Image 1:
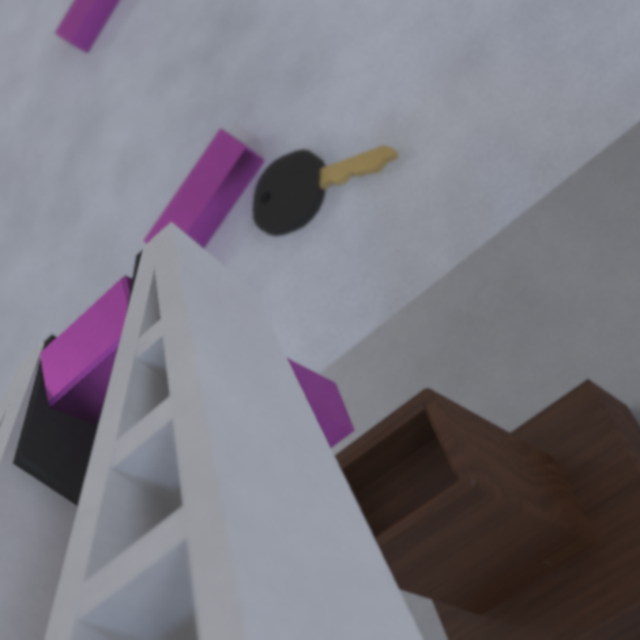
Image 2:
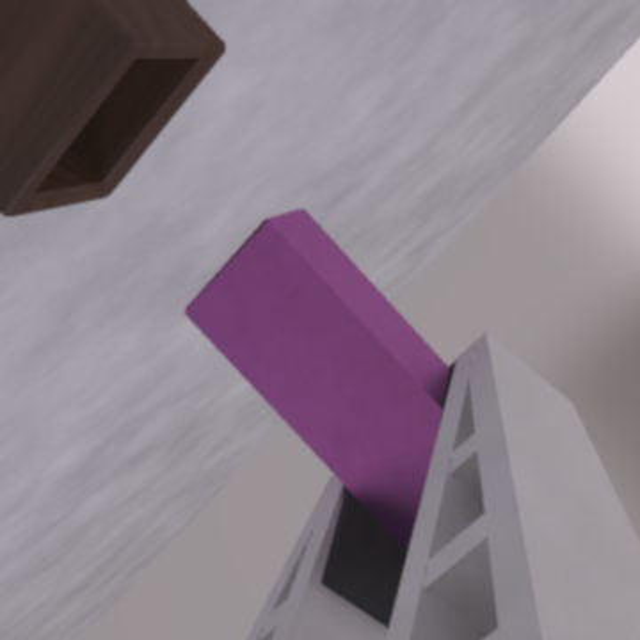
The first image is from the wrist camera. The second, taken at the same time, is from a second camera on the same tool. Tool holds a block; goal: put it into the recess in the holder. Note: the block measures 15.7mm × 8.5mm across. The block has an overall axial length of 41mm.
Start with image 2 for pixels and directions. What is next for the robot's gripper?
It's lined up and straight, so guide it straight in.
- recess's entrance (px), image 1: (385, 478)
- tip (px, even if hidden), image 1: (306, 438)
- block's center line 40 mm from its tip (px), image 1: (89, 342)
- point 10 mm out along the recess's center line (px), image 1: (345, 461)
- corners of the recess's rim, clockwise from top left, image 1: (323, 479), (421, 407), (453, 478), (349, 550)
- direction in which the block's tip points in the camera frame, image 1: [0.66, 0.36, 0.66]
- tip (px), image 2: (242, 257)
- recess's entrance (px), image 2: (120, 130)
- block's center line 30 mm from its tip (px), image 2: (423, 453)
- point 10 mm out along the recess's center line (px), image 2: (183, 199)
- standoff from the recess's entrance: 18.8 mm
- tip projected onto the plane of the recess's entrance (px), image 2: (125, 131)
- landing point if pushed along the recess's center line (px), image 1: (383, 472)
